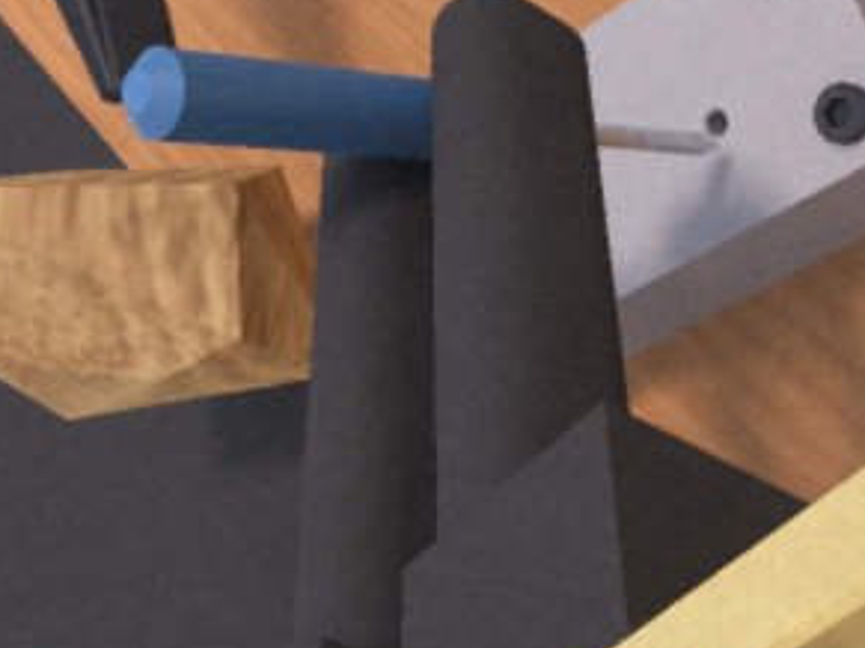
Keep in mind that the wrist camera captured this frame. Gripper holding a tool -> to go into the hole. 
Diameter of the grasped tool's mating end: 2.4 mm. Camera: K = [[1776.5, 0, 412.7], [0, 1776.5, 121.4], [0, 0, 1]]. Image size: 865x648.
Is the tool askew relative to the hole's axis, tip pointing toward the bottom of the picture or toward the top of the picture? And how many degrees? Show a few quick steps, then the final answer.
Tip at (718, 146)
50 mm back along its center line: (373, 114)
If it were straight, that would be at (373, 114)
The difference has a component of 0.0 px toward the top of the picture
At about 11.8 px/mm, that's 0.0 / 11.8 = 0.0 mm
Its tail end leans asin(0.0 / 50) = 0° that way
=> 0°
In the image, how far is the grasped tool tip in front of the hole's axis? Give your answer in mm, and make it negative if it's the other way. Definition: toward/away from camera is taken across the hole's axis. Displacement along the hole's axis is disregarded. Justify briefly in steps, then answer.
Tip at (718, 146), hole at (715, 123)
Gap along the axis ≈ 2.3 mm
Pushed straight in, it lands at (730, 147)
Its miss has a component of 17.7 px toward the viewer
Scale that way ≈ 7.82 px/mm
Offset = 17.7 / 7.82 = 2.3 mm
=> +2.3
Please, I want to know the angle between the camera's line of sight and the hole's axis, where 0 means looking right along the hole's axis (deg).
35°
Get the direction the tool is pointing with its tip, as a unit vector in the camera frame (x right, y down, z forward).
[0.71, 0.06, 0.71]
